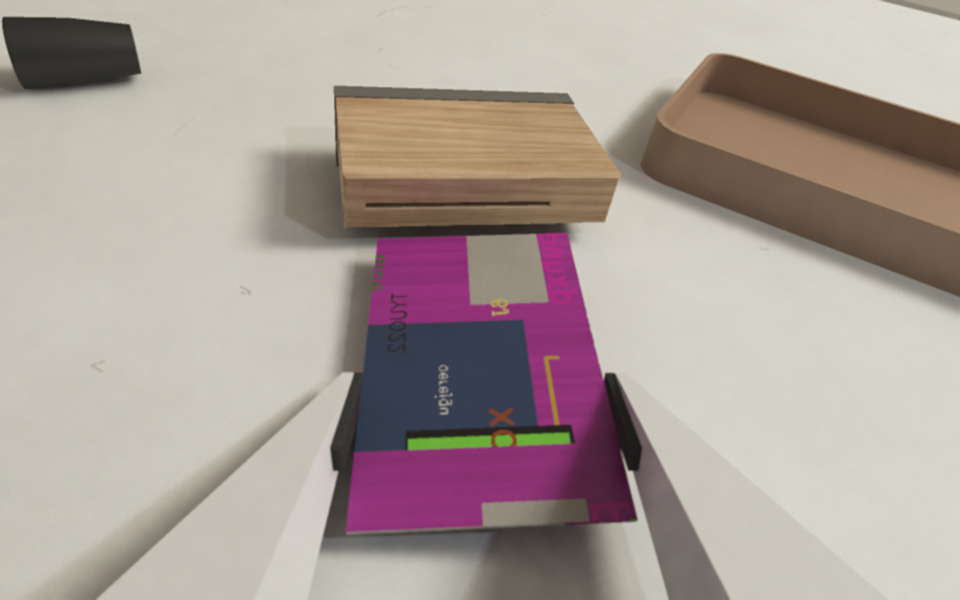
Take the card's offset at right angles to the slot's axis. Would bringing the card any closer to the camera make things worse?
No
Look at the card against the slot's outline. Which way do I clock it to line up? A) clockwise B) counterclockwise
A
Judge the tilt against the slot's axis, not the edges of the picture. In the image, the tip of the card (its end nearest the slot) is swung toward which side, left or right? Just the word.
right
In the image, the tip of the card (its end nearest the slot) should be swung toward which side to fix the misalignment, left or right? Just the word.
left
